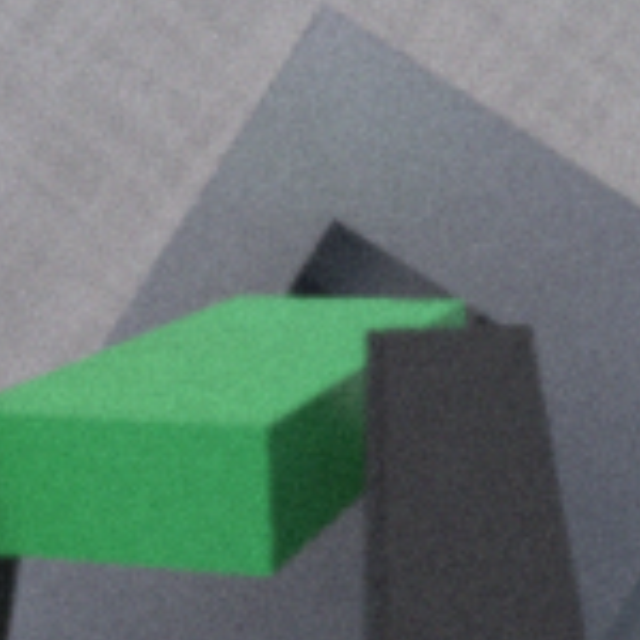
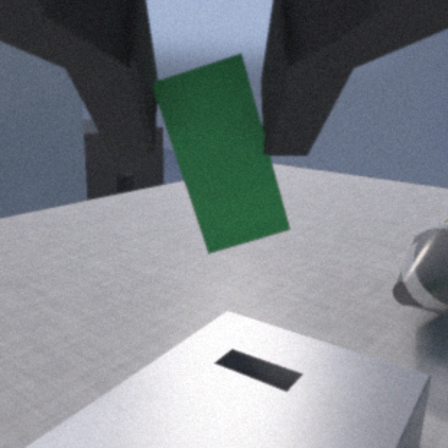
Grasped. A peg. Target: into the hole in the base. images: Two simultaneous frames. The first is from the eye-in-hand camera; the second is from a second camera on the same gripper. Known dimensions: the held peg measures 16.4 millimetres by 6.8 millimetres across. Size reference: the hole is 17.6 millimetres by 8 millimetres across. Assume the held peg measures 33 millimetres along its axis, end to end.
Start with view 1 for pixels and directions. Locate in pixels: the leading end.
[350, 348]

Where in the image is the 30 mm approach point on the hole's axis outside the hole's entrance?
[396, 379]

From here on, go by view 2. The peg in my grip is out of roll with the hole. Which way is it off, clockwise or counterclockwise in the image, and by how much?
Counterclockwise, by 34°.

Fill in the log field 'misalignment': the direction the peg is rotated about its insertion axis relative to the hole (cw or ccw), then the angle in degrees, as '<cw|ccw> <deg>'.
ccw 34

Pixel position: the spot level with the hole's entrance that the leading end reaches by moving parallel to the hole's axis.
[242, 363]

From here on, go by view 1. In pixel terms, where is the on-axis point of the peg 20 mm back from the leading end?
[226, 420]

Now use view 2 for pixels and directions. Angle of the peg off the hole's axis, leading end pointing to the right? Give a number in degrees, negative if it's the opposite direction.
18

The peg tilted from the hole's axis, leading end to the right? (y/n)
Yes

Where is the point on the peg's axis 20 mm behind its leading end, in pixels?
[218, 139]

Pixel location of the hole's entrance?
[257, 368]

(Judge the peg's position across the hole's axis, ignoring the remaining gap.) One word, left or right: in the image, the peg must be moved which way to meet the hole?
right

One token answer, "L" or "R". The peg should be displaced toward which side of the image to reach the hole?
R

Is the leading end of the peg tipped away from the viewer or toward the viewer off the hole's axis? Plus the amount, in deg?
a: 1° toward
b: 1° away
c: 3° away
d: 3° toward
c

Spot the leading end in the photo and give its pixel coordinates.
[247, 236]

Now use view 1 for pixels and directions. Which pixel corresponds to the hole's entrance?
[393, 310]

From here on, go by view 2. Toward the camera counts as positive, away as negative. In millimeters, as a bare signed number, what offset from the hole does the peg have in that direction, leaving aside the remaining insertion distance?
-1.6

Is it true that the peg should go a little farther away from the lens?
No

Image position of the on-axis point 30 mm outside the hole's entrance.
[264, 232]

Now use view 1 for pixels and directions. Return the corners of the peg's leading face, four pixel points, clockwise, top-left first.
[238, 296], [464, 301], [467, 403], [241, 393]

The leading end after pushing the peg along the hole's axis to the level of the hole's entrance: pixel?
[357, 289]

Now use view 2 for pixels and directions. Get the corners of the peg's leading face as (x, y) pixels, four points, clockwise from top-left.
[208, 242], [285, 219], [290, 229], [208, 254]
